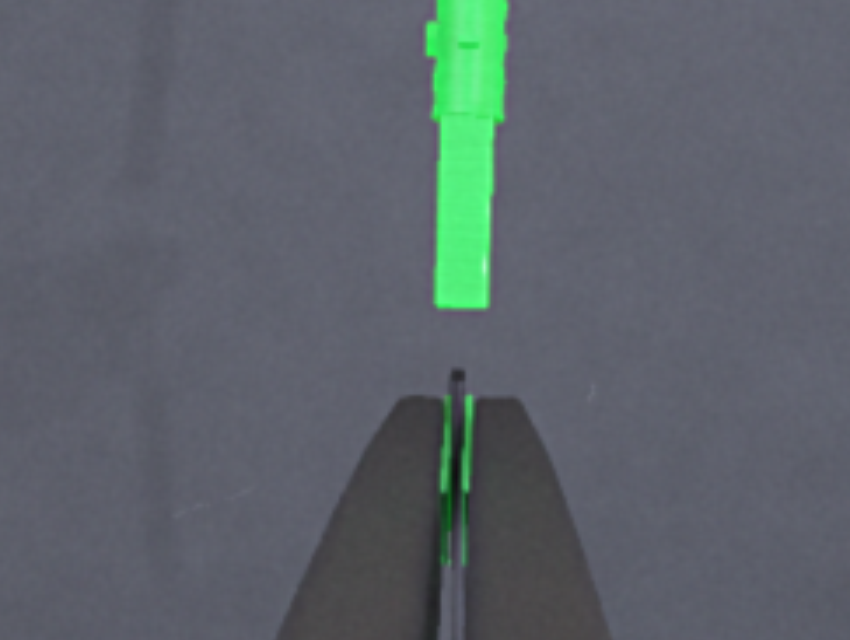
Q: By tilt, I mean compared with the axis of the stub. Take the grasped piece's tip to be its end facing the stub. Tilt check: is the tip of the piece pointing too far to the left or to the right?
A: left

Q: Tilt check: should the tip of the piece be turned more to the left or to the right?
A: right

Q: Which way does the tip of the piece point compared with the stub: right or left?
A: Left

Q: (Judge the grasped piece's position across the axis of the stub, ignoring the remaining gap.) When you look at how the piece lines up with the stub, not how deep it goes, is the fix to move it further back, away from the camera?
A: Yes

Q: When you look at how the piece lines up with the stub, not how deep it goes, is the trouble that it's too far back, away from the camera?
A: No

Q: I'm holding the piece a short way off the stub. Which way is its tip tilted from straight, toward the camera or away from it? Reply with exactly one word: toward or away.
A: toward

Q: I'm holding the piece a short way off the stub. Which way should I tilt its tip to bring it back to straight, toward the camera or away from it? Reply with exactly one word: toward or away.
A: away

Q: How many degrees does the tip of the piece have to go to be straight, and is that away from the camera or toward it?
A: 12°, away from the camera
